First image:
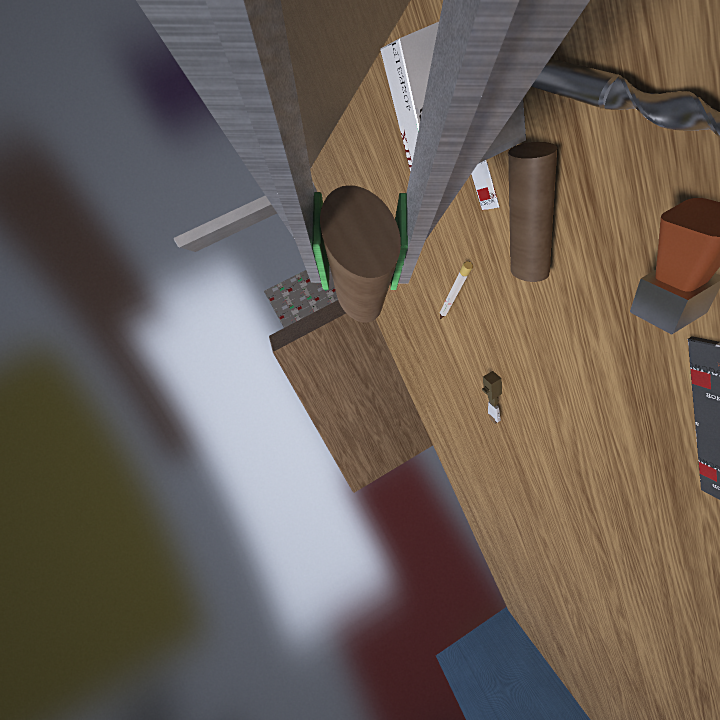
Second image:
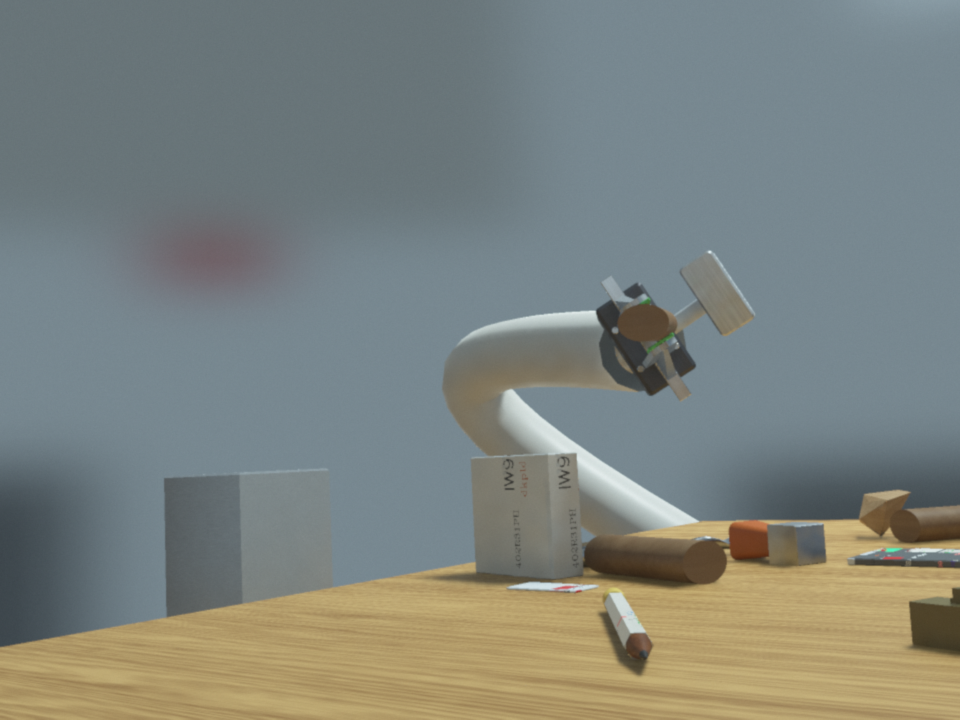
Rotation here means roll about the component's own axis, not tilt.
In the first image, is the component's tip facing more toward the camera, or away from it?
Away

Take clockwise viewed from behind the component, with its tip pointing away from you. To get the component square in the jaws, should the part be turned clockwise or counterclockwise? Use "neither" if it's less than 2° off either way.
Clockwise
